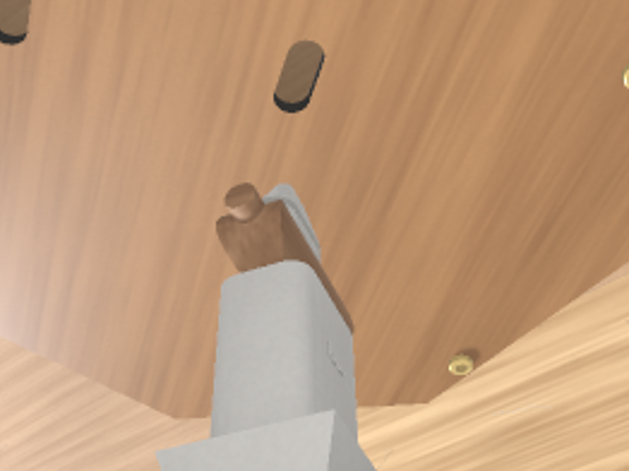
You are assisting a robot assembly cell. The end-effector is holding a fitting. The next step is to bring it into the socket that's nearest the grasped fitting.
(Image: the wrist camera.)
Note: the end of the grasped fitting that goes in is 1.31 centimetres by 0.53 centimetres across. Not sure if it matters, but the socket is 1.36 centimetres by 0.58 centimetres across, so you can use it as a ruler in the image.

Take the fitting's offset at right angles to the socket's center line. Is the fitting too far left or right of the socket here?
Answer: left
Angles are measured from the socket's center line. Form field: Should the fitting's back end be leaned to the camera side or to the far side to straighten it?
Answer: The back end should be leaned 4° to the camera side.
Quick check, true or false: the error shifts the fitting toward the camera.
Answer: False
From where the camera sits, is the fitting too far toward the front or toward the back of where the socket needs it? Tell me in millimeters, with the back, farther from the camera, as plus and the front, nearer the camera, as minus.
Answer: +4 mm
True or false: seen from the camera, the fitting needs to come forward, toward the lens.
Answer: True
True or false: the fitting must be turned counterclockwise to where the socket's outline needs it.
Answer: False
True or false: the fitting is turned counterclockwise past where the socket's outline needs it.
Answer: True
